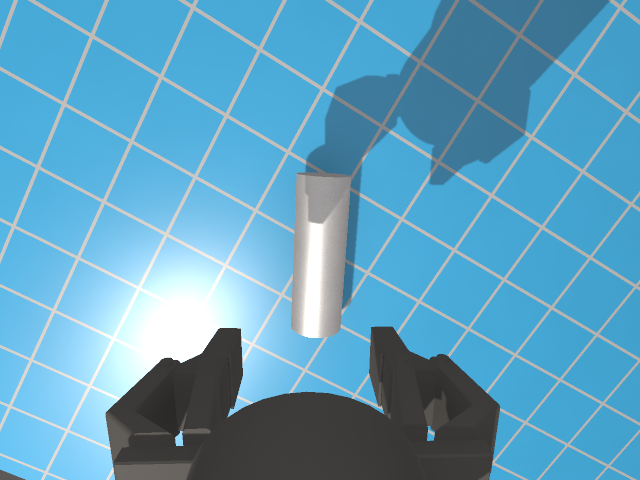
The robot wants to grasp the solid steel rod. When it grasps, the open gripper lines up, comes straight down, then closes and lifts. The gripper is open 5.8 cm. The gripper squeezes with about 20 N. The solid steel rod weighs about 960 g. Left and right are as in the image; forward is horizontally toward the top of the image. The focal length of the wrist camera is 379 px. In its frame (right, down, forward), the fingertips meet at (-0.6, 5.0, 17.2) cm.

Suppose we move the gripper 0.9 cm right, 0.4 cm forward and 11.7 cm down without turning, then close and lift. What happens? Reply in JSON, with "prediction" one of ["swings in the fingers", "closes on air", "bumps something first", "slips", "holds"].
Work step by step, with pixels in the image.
Open fingertips: (279, 263) and (356, 263)
Their height above the table: 0.8 cm
Way in: clear.
The fingers overlap it by 2.9 cm from their tips.
Width at the pads: 3.8 cm
Once gripped, the pads press on it head-on.
Weight: about 960 g
Center of mass: (319, 254), 1.1 cm horizontally from the middle of where it's gripped
The pads can hold that.
Answer: {"prediction": "holds"}

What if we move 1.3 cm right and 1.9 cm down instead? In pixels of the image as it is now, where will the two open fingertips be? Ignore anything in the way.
(273, 330) and (388, 329)

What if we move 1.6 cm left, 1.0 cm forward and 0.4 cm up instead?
(202, 337) and (336, 335)

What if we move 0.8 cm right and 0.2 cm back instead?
(260, 355) and (387, 353)

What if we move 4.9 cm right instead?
(350, 349) and (475, 348)

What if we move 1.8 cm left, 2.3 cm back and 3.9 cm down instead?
(223, 353) and (326, 352)

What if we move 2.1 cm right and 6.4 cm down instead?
(293, 296) and (386, 296)

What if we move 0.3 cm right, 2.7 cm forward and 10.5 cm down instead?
(268, 238) and (350, 238)
